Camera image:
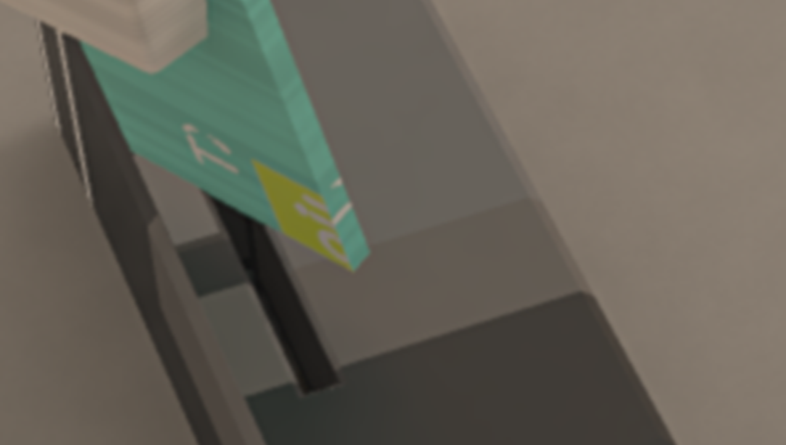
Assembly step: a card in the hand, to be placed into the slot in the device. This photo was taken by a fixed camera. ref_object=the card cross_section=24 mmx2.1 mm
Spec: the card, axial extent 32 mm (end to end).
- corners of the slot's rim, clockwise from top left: [201, 176], [237, 165], [341, 380], [303, 392]

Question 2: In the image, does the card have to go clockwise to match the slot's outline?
Yes.
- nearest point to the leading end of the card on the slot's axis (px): [263, 226]

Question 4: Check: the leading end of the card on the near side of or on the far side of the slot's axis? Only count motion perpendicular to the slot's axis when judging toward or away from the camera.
far side

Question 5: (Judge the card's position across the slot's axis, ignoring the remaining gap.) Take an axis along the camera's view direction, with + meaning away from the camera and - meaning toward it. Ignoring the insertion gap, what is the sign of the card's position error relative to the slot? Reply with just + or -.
+

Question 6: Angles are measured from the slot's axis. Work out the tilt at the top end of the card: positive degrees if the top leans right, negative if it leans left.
-11°

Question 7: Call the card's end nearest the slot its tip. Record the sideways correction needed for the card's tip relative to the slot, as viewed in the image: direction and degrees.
Left, 11°
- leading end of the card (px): [249, 202]

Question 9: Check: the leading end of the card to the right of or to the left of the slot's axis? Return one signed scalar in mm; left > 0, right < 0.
0.8
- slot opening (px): [269, 275]

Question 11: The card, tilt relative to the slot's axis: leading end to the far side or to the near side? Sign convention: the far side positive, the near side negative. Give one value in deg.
3

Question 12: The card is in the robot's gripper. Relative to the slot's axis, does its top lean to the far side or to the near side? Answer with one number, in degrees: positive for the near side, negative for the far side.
3
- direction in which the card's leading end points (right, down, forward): [0.15, 0.55, 0.82]
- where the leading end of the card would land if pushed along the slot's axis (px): [256, 252]
